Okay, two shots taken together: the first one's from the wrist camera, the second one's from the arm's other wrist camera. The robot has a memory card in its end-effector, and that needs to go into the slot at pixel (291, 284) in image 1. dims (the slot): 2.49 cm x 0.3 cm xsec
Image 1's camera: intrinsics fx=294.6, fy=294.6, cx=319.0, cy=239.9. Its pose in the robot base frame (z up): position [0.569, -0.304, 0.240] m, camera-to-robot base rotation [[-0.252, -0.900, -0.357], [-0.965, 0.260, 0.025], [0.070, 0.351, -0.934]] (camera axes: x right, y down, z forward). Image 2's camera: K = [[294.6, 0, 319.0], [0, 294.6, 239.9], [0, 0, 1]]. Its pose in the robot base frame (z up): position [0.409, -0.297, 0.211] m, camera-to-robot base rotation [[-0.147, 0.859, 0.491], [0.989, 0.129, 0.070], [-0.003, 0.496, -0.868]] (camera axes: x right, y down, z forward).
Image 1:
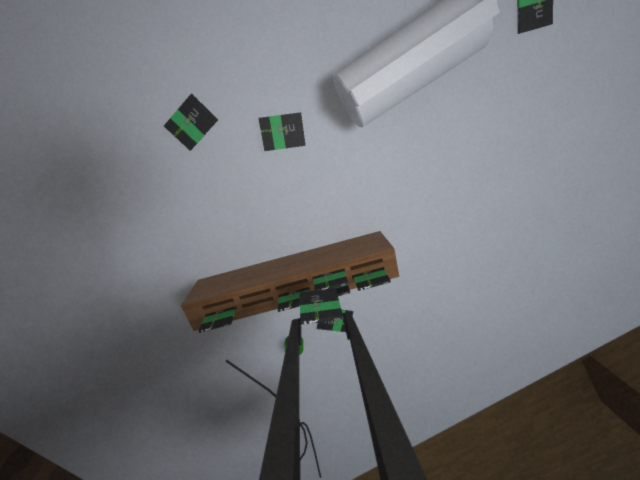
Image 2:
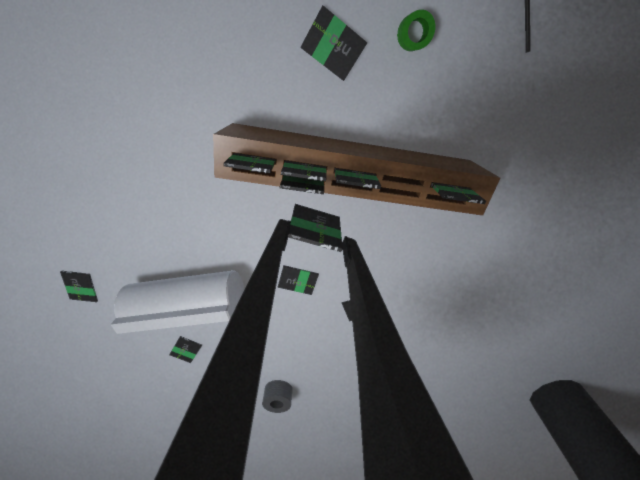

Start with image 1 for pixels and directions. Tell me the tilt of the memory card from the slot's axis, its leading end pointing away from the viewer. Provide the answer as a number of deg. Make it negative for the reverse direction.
0.4
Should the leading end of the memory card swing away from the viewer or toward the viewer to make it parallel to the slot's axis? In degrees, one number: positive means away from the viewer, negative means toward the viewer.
-0.4
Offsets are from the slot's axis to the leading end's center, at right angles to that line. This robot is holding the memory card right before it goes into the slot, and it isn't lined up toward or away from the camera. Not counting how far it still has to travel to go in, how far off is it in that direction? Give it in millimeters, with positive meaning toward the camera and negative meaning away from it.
+11.0 mm
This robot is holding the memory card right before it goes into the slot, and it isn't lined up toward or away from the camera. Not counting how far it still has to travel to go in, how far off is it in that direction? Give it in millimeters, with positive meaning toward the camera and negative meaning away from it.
+11.0 mm
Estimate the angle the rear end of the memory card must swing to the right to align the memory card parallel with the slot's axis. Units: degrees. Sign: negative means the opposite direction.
-0.8
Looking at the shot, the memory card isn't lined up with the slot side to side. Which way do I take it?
Left
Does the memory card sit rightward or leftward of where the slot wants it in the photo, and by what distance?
Rightward, 18.2 mm
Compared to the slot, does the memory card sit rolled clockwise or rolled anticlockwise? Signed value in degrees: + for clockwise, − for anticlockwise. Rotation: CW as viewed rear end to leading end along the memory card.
9.0
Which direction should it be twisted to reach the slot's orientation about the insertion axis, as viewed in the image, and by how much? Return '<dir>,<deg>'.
counterclockwise,9.0
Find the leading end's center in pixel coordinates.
(317, 291)
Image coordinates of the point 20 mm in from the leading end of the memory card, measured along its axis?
(320, 308)
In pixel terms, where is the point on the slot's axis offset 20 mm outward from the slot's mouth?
(290, 298)
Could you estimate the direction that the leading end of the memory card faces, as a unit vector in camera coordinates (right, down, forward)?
[-0.08, -0.34, 0.94]
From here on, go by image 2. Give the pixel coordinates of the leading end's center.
(317, 211)
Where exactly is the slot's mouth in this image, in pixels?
(352, 185)
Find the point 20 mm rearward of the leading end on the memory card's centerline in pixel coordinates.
(315, 229)
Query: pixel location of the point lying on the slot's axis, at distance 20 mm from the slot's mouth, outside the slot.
(356, 198)
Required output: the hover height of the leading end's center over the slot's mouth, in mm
30.7
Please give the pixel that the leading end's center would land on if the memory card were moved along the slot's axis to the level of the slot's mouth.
(317, 190)
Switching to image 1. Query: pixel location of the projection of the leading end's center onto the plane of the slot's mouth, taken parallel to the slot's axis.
(315, 270)
